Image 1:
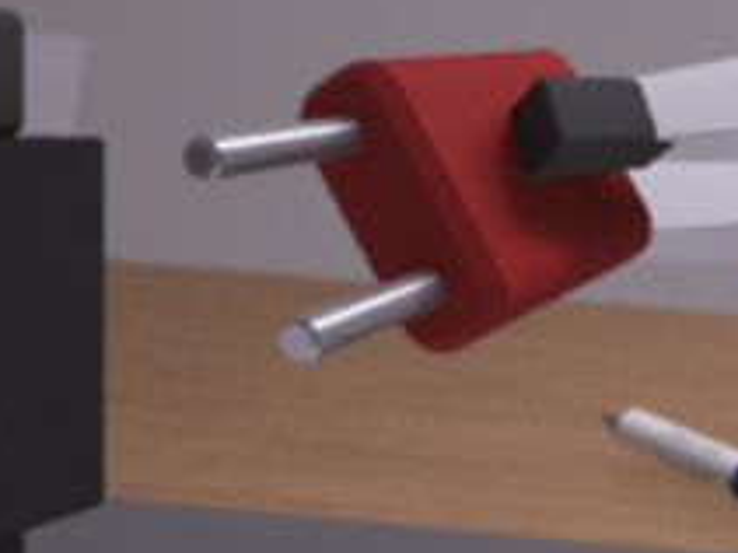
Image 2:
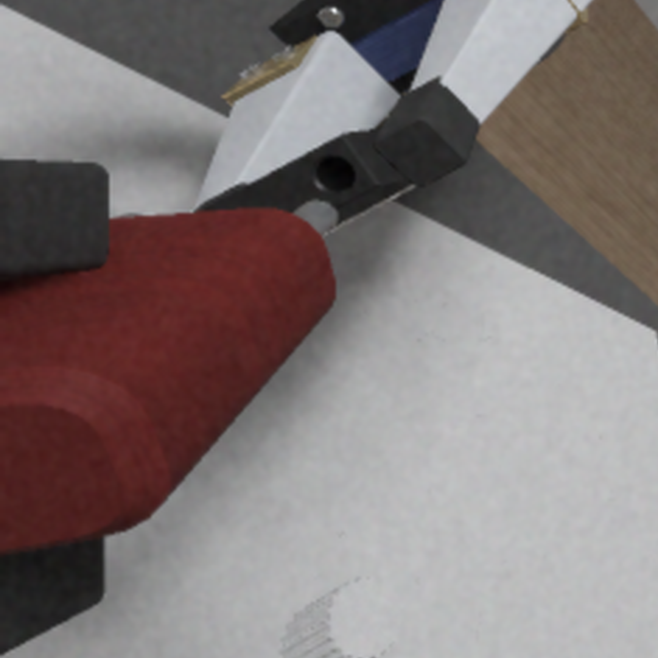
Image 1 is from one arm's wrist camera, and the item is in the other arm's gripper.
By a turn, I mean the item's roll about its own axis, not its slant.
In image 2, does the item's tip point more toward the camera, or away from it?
away
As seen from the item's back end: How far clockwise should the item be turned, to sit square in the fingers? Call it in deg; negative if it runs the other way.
5
